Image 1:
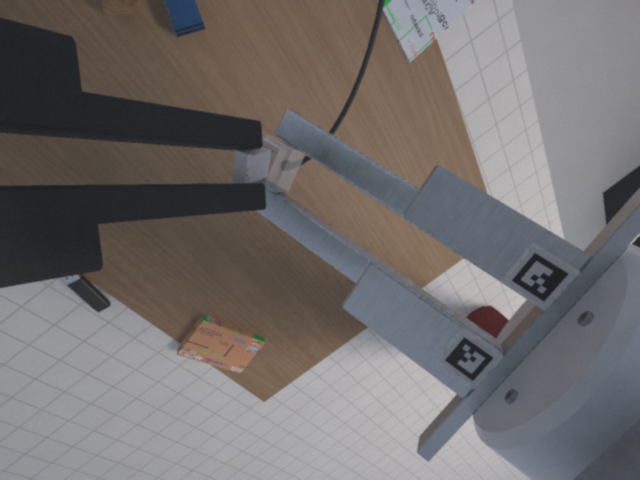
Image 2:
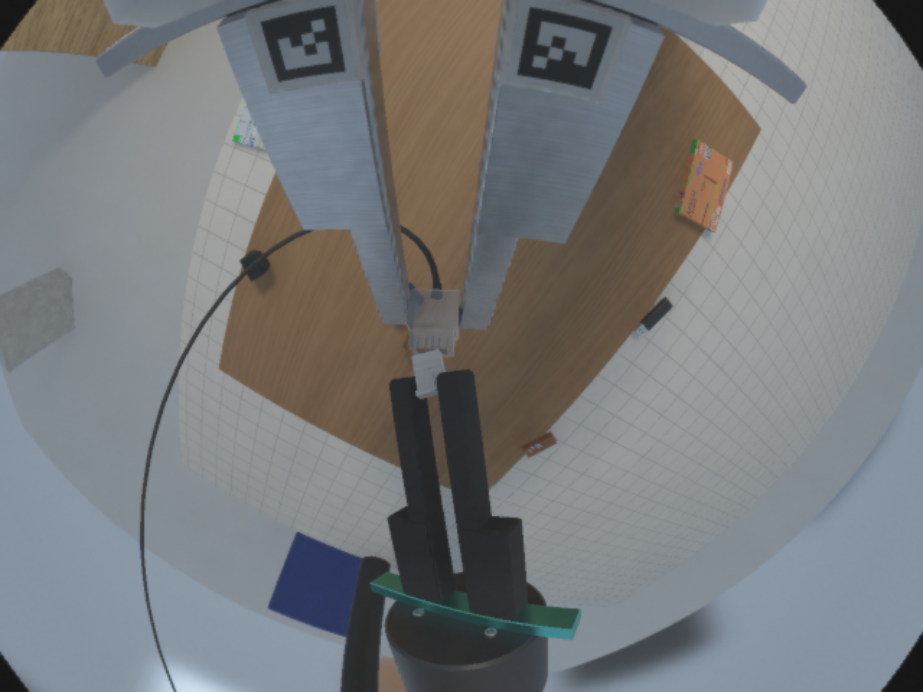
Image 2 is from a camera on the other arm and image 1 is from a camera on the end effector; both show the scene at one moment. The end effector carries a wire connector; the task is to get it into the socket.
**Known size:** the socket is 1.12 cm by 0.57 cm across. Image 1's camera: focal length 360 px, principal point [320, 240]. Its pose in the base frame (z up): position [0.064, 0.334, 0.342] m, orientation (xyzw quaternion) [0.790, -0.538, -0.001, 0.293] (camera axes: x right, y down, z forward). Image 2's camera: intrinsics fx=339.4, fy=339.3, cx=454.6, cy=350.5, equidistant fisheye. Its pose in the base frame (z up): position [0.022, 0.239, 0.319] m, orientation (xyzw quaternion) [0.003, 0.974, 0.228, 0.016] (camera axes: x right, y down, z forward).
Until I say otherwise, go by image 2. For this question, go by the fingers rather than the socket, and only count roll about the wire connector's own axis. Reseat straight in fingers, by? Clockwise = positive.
-22°
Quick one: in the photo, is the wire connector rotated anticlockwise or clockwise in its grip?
It's rotated clockwise in its grip.
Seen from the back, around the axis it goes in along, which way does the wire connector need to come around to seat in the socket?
Clockwise
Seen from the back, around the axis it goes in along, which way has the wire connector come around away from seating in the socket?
Counterclockwise
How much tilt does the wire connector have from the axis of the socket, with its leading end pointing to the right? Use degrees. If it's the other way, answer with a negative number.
-15
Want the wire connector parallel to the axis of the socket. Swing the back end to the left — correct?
Yes
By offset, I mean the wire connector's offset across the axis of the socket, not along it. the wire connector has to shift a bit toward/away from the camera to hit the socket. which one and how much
away, 3 mm
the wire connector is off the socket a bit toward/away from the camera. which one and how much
toward, 3 mm
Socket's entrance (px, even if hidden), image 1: [259, 162]
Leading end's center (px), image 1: [264, 161]
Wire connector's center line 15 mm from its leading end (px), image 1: [240, 168]
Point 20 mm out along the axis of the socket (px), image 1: [231, 158]
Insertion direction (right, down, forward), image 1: [0.33, -0.14, 0.93]
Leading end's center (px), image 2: [426, 354]
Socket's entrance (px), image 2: [432, 351]
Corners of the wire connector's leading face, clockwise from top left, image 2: [411, 355], [438, 348], [441, 352], [415, 359]
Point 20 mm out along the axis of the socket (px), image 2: [428, 402]
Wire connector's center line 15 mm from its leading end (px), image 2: [434, 392]
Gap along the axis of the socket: 2 mm
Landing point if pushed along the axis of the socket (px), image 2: [427, 348]
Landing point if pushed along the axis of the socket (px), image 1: [267, 161]
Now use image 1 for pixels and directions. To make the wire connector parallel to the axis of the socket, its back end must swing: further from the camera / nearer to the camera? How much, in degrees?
Nearer, 5°
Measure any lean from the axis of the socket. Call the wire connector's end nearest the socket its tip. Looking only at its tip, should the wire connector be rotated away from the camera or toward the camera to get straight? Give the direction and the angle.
Away from the camera, 5°
